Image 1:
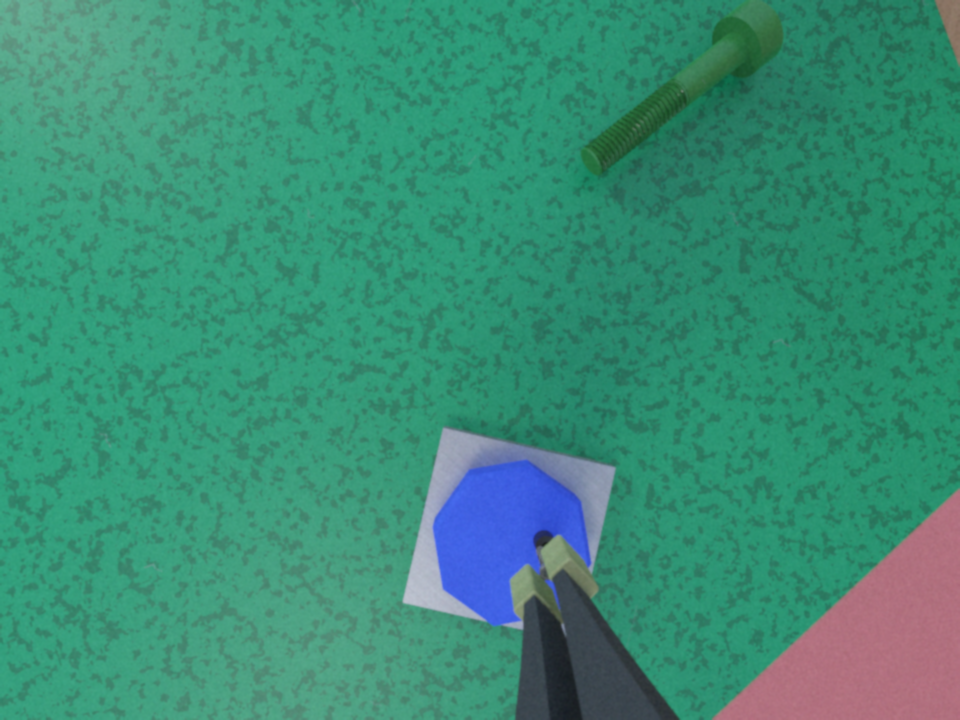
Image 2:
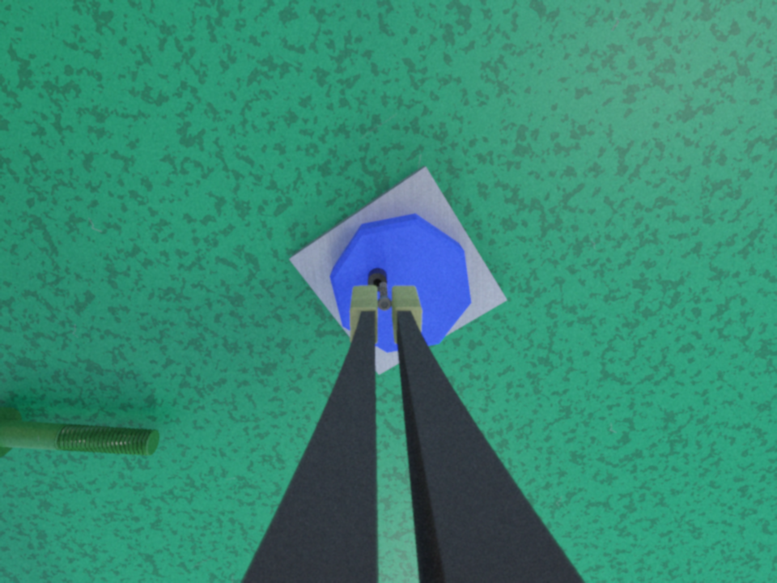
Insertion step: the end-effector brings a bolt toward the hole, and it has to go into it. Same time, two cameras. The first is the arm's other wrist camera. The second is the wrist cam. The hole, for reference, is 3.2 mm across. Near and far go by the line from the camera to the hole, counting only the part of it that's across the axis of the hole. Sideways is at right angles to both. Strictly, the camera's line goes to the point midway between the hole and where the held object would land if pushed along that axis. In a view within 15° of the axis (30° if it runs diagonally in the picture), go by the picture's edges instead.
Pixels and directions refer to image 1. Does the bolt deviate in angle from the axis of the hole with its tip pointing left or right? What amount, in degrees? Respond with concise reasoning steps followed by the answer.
Tip at (540, 550)
10 mm back along its center line: (544, 562)
If it were straight, that would be at (544, 562)
The difference has a component of 0.6 px left
At about 3.24 px/mm, that's 0.6 / 3.24 = 0.2 mm
Its rear end leans asin(0.2 / 10) = 1° that way, so its tip points right
So: right, 1°
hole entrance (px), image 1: (546, 547)
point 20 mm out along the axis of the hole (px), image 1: (556, 570)
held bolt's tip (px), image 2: (383, 285)
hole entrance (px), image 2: (377, 282)
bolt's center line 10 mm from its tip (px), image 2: (383, 295)
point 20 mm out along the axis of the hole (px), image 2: (376, 303)
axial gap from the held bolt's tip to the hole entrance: 1.1 mm
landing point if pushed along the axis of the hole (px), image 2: (383, 284)
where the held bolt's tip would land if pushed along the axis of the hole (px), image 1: (539, 549)
